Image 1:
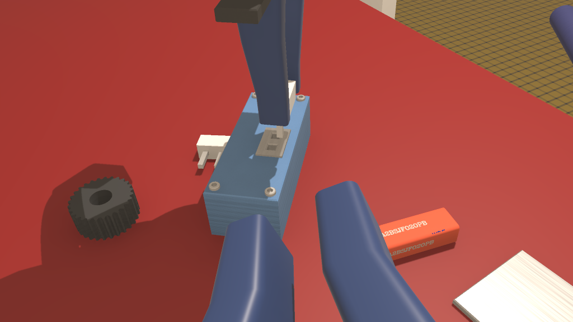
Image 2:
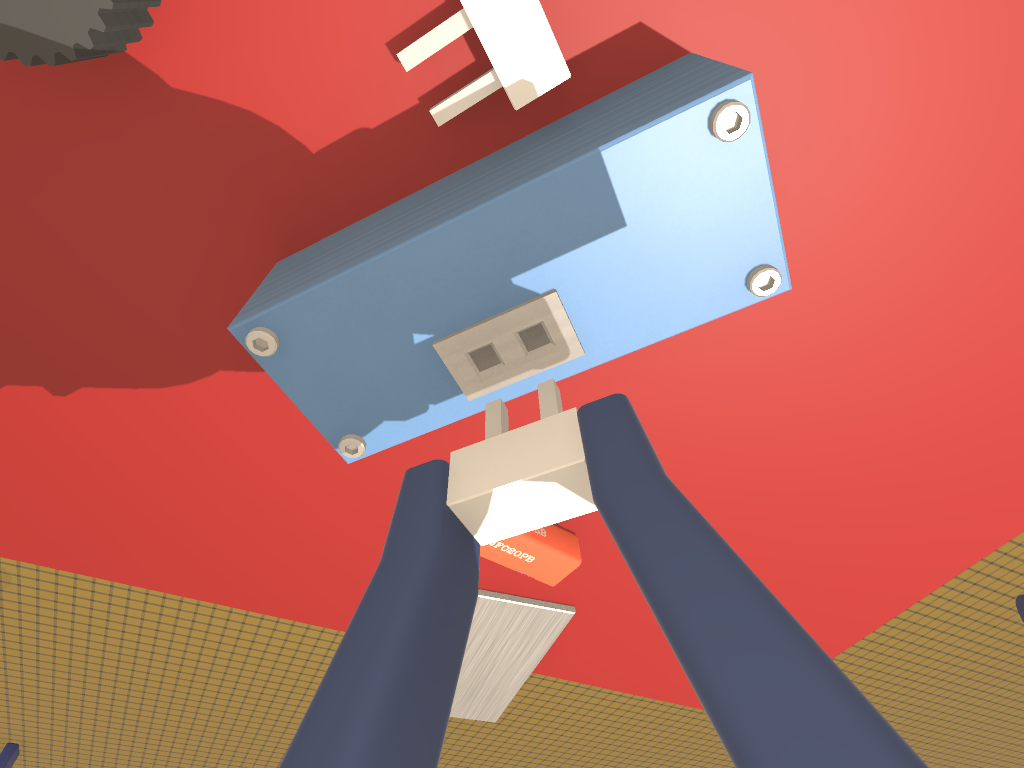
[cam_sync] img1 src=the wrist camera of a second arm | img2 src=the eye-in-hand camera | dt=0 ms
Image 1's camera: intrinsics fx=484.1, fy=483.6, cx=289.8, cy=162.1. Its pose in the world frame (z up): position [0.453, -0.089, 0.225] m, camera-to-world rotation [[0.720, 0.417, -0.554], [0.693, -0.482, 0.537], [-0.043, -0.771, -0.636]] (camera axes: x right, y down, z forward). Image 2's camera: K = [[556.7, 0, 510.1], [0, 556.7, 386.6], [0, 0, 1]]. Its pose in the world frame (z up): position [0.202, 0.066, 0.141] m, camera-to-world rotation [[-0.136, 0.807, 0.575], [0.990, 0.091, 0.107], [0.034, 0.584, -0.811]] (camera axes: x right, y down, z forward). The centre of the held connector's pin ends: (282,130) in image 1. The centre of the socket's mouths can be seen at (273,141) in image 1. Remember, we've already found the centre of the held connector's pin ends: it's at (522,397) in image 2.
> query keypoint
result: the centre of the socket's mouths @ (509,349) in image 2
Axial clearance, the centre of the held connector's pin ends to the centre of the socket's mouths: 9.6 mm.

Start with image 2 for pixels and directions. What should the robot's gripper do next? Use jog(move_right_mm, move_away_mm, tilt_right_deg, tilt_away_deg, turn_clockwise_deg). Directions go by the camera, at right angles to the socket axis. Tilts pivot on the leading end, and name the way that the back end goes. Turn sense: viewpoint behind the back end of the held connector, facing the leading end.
jog(-2.0, -6.0, 1, -2, 0)
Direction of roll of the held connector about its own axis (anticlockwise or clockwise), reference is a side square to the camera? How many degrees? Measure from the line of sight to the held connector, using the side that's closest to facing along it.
21.4° anticlockwise
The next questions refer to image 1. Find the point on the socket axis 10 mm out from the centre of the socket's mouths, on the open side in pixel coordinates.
(272,128)
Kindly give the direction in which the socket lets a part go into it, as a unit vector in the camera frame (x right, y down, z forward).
[0.04, 0.77, 0.64]
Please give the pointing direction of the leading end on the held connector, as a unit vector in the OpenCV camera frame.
[0.01, 0.75, 0.66]
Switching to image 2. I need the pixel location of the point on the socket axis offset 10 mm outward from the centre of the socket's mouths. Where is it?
(511,375)
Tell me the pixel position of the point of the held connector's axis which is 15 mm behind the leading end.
(525,447)
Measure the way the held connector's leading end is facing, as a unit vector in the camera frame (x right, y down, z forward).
[-0.02, -0.62, 0.79]
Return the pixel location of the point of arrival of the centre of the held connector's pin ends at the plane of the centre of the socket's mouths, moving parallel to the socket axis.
(520,371)
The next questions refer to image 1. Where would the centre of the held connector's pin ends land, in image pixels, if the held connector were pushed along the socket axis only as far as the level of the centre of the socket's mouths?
(283,142)
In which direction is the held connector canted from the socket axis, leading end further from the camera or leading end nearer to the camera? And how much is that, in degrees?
2.0° further
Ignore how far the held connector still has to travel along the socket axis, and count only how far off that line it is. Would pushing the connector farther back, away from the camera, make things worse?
No
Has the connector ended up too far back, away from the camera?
No
